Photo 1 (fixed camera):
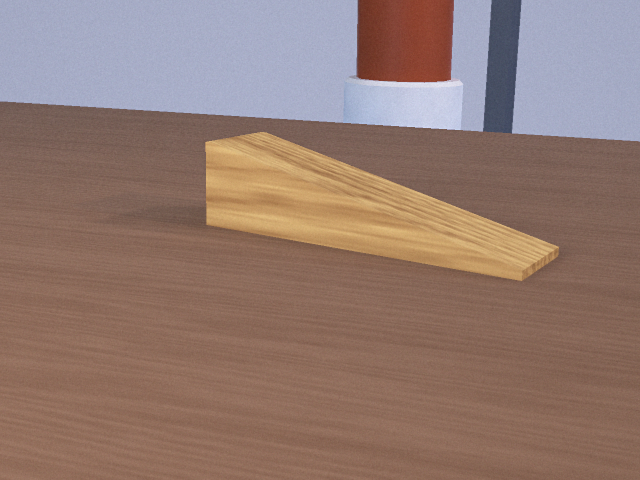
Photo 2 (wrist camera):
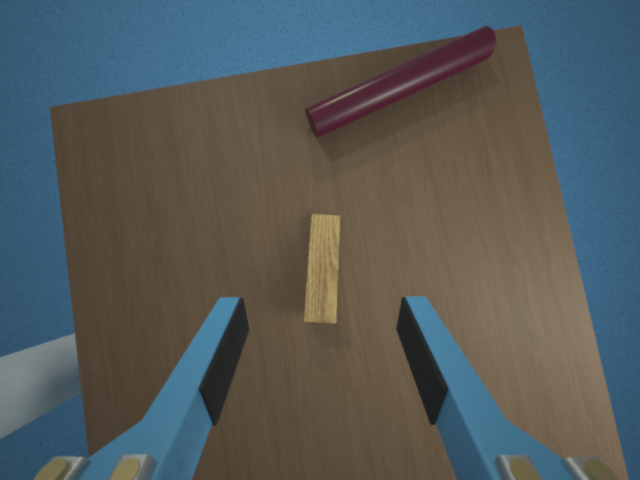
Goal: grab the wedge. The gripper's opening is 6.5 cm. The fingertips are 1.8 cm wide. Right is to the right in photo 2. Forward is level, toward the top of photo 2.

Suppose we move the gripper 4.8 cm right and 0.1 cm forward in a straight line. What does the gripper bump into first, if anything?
Nothing
